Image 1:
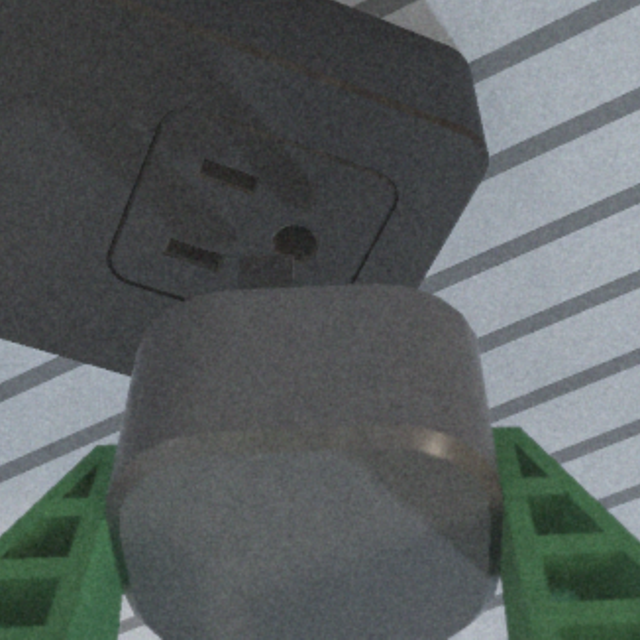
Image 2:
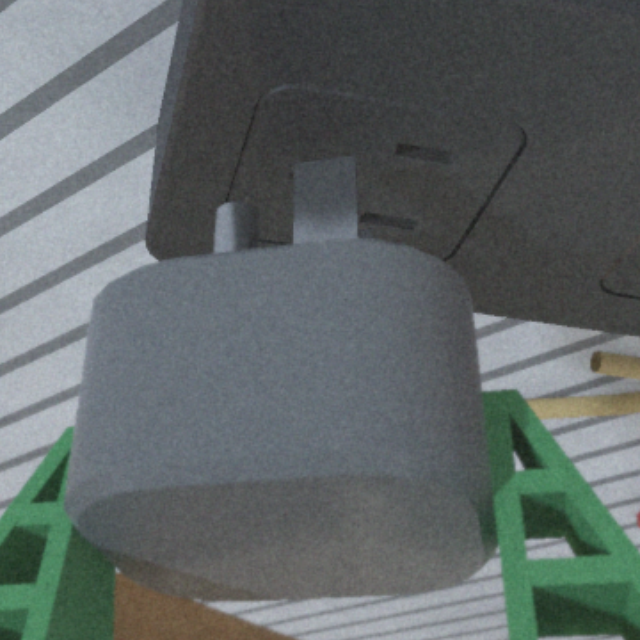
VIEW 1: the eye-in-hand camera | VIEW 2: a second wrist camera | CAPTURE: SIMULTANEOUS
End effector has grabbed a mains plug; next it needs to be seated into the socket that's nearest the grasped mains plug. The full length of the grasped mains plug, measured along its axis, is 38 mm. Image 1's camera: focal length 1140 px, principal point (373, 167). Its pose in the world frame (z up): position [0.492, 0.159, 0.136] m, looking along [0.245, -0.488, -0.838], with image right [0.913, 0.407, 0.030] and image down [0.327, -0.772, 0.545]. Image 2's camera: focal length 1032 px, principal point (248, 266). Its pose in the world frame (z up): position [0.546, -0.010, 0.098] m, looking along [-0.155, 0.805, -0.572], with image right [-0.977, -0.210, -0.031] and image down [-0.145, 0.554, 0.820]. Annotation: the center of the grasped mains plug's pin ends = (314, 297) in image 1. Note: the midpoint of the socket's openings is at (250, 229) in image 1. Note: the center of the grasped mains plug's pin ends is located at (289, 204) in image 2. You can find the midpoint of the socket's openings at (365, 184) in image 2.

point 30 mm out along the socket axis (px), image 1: (232, 405)
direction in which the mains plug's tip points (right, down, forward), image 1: [-0.03, -0.55, 0.84]
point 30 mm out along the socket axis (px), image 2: (375, 418)
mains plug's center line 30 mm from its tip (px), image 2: (286, 458)
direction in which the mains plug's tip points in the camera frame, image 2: [0.03, -0.82, 0.57]
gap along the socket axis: 6 mm
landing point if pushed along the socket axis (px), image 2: (290, 160)
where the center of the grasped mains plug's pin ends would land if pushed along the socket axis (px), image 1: (314, 265)
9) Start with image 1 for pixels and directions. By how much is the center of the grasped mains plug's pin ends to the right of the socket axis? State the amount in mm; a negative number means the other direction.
+8
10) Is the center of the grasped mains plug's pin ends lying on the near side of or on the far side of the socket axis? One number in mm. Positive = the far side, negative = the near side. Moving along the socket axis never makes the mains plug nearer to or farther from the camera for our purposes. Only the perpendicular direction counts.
+5
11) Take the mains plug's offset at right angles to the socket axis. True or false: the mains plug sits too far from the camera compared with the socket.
True
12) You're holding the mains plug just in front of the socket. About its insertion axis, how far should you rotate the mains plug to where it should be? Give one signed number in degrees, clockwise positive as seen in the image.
+25.8°
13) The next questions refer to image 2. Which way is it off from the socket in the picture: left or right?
Left
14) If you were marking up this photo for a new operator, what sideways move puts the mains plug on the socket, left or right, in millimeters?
Right, 9 mm
